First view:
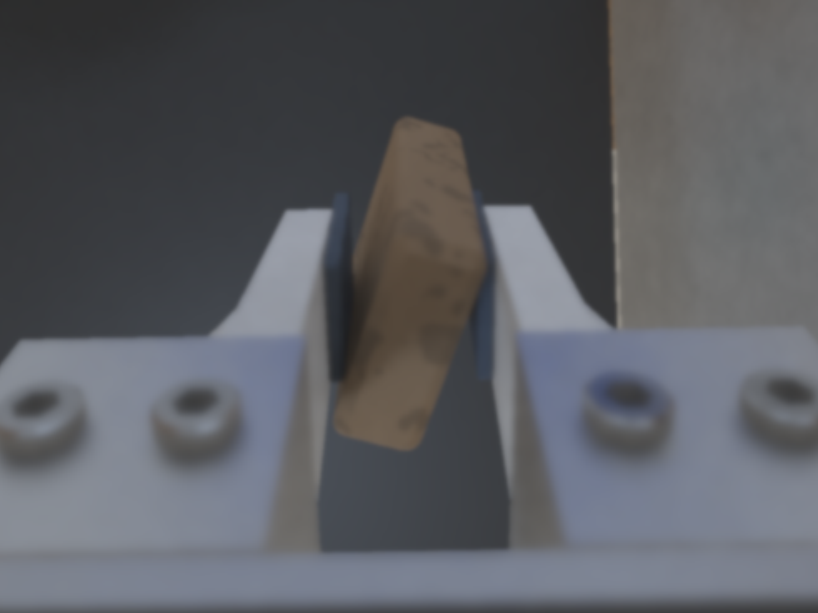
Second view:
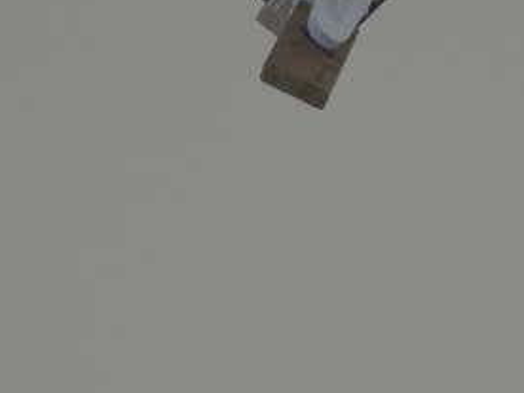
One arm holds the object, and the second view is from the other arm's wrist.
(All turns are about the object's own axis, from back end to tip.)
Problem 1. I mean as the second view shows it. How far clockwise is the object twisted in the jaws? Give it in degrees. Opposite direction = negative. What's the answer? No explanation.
-18

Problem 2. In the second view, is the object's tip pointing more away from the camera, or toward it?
Toward

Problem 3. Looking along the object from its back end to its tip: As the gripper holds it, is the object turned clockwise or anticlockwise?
Clockwise

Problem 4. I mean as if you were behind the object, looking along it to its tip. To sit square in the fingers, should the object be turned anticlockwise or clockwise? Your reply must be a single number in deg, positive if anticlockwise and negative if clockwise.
18

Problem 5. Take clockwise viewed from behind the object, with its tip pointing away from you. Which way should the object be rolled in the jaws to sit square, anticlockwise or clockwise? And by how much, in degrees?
Anticlockwise, 18 deg
